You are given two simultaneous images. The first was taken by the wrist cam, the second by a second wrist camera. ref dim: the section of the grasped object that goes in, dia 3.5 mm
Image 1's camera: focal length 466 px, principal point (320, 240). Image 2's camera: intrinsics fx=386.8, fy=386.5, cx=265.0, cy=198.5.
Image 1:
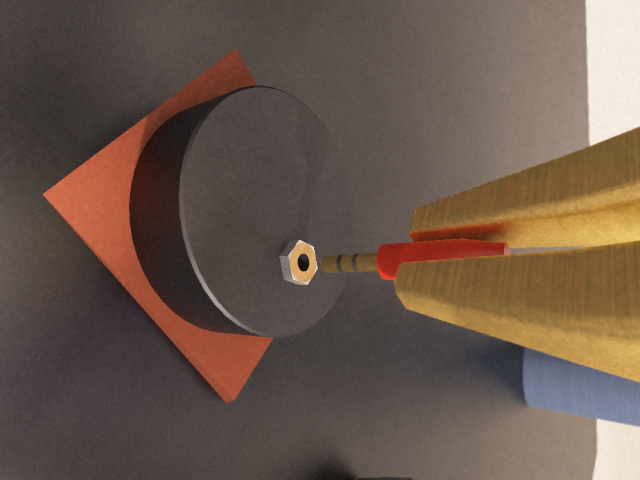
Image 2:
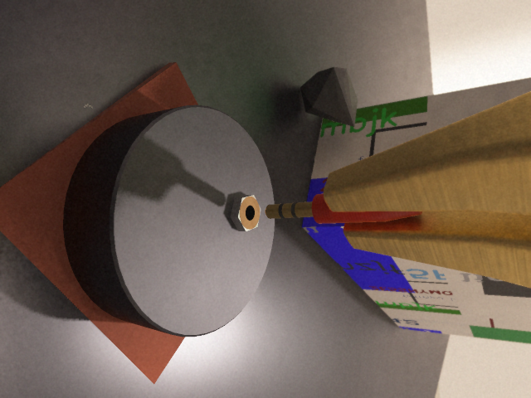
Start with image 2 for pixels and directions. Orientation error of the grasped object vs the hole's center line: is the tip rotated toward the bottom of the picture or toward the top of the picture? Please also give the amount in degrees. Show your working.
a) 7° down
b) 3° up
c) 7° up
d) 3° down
Tip at (267, 211)
10 mm back along its center line: (303, 209)
If it were straight, that would be at (303, 212)
The difference has a component of 2.6 px toward the top of the picture
At about 4.32 px/mm, that's 2.6 / 4.32 = 0.6 mm
Its tail end leans asin(0.6 / 10) = 3° that way, so its tip points toward the bottom of the picture
=> d
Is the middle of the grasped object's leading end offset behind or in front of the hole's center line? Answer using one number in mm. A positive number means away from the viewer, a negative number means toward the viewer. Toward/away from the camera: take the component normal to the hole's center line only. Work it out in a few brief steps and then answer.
Image 2: tip at (267, 211), hole at (250, 212)
Image 1: tip at (323, 264), hole at (303, 262)
Let g be the gap along the axis, d the offset away from image 2's camera, and s the offset downward in image 2
s ≈ -0.4 mm
In image 2 it looks 4.4 mm out along the axis: 0.79 g + 0.61 d = 4.4
In image 1 it looks 0.5 mm across the axis (down is positive): 1.0 d = 0.5
Solving: g = 5.2 mm, d = 0.5 mm
=> 0.5
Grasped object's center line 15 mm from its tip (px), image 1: (390, 261)
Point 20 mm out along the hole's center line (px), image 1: (385, 258)
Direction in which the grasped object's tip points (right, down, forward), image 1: [-0.82, 0.06, 0.57]
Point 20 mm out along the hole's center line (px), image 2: (321, 214)
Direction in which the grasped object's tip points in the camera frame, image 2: [-0.82, 0.06, 0.57]
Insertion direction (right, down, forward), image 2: [-0.82, 0.01, 0.58]
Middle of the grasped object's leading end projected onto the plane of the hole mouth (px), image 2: (251, 211)
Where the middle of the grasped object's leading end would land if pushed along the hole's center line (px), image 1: (304, 264)
